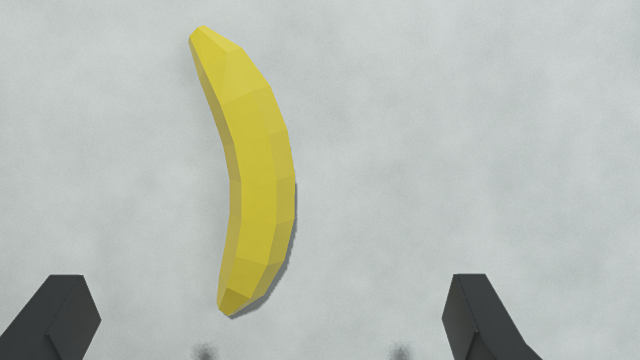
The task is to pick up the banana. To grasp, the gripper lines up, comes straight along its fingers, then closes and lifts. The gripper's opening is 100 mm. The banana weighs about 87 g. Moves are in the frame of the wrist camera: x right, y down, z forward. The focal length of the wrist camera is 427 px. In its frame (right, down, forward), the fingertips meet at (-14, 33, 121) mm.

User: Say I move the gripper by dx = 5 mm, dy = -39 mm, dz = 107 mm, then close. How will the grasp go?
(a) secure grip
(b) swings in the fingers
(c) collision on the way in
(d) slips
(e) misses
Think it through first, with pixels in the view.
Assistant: Open fingertips: (209, 169) and (397, 169)
Their height above the table: 10 mm
Way in: clear.
The fingers overlap it by 26 mm from their tips.
Width at the pads: 35 mm
Once gripped, the pads press on it head-on.
Weight: about 87 g
Center of mass: (249, 177)
The pads can hold that.
Answer: a
